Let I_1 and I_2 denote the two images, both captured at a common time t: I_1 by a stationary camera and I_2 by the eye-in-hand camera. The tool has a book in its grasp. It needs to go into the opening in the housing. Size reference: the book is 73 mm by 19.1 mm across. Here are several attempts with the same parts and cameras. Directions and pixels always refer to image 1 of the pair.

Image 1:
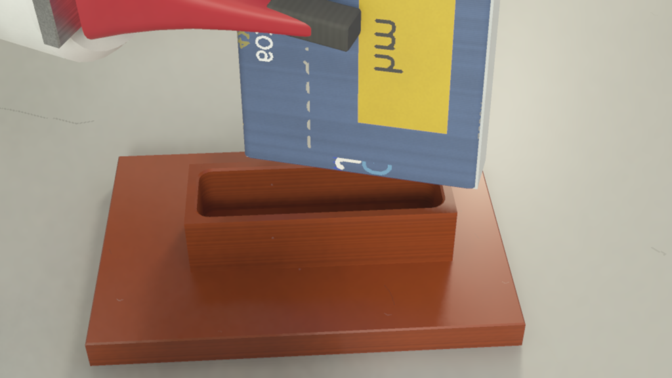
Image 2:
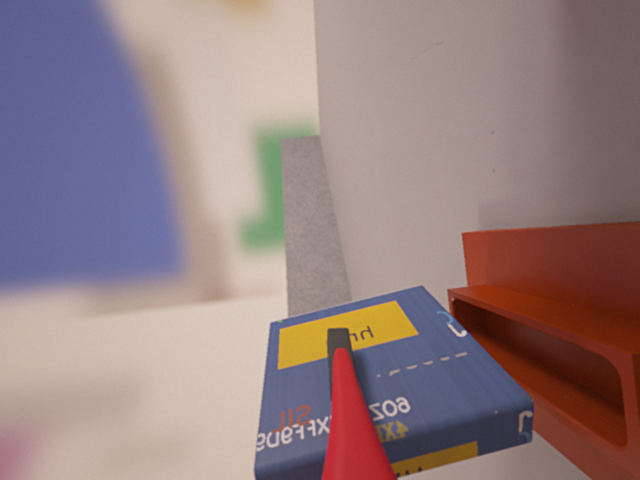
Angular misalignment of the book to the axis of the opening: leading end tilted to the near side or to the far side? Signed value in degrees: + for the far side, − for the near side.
-7

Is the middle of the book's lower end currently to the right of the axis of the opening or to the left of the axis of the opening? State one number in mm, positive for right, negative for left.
13.9
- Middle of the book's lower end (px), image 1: (363, 157)

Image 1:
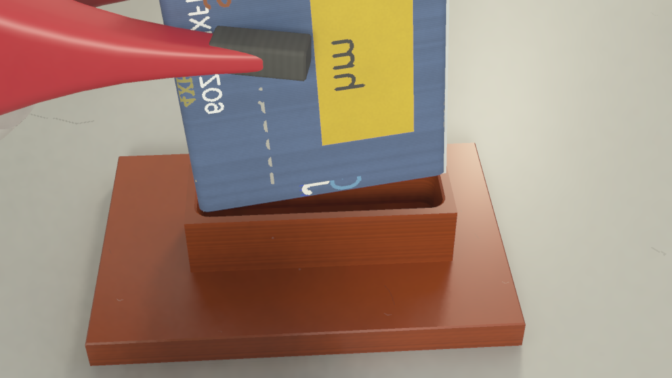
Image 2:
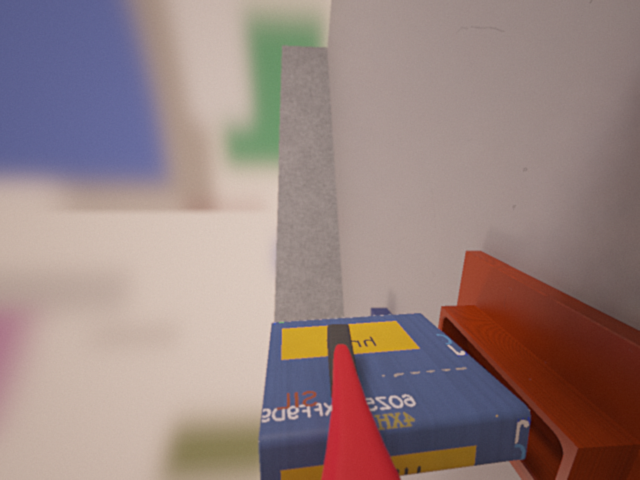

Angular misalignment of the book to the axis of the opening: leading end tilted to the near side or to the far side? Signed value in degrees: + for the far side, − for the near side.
0

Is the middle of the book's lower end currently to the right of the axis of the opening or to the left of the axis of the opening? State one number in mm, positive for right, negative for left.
0.2
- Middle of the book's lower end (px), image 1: (319, 174)

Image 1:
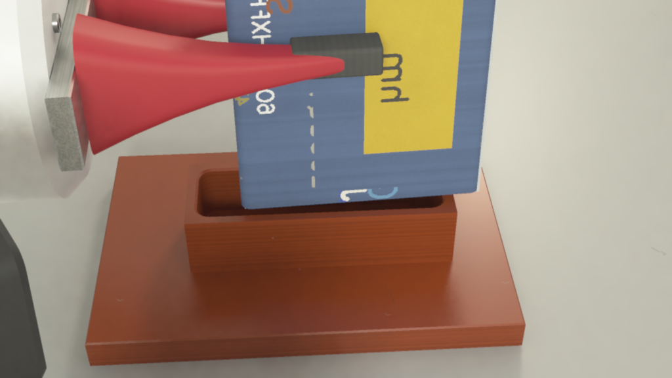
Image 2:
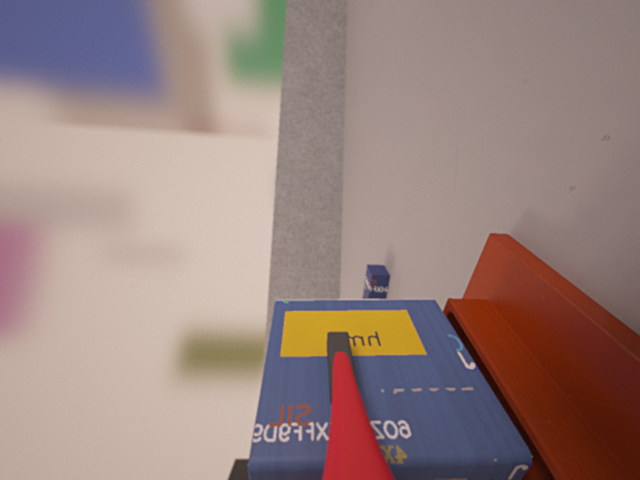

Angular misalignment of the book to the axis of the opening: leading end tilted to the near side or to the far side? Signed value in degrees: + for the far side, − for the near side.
-3

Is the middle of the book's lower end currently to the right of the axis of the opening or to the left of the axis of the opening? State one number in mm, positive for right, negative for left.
12.1
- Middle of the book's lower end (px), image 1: (358, 183)

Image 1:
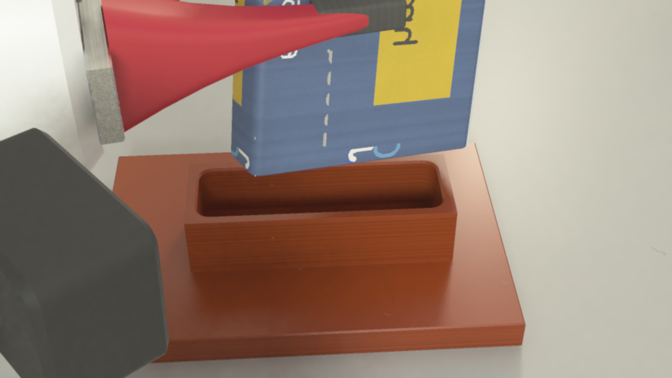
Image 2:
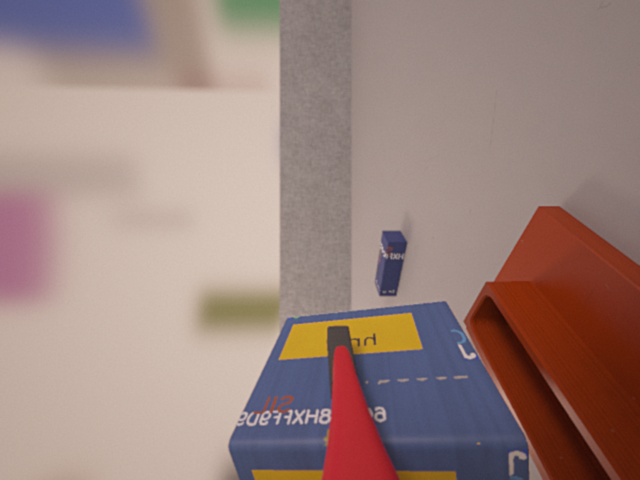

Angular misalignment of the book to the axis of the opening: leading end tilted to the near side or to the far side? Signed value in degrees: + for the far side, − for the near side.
-16

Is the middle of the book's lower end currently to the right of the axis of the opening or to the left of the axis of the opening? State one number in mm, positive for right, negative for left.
10.2
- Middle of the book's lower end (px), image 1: (352, 150)

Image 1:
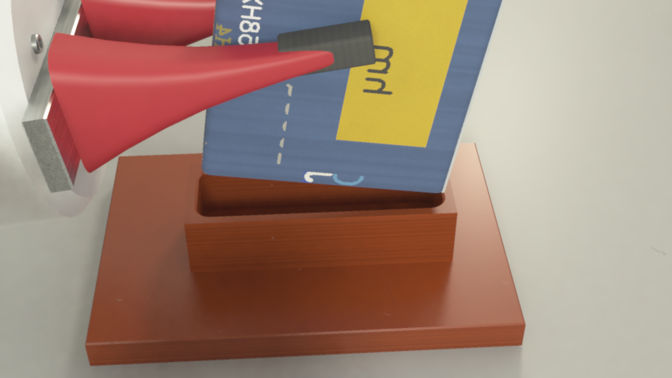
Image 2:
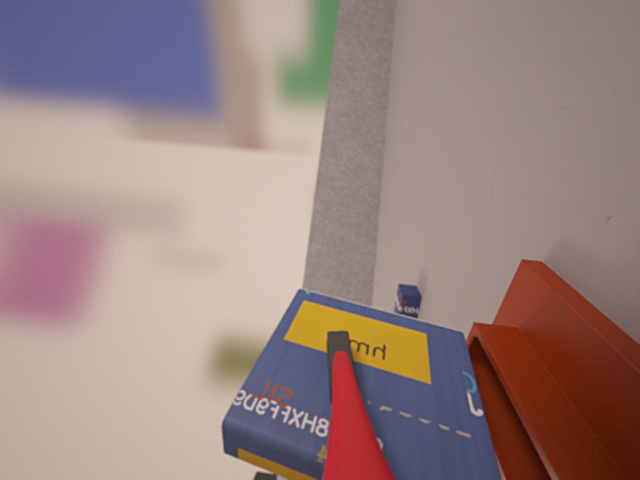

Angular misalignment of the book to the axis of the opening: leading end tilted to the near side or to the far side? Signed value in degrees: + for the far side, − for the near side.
2

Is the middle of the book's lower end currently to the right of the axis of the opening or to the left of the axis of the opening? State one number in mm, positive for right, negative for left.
1.4
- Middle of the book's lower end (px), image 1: (323, 163)
